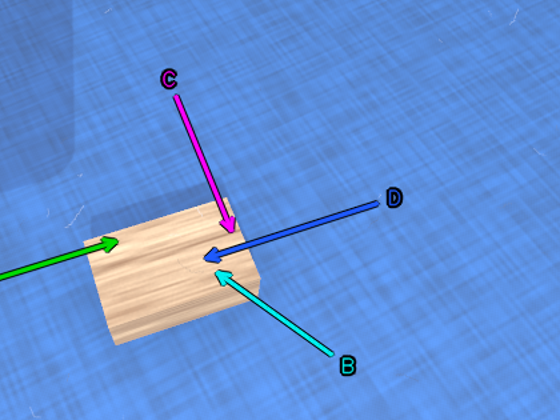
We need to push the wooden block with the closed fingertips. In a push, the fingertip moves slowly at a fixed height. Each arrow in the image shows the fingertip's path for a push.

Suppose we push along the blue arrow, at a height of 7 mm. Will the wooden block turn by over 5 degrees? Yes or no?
No
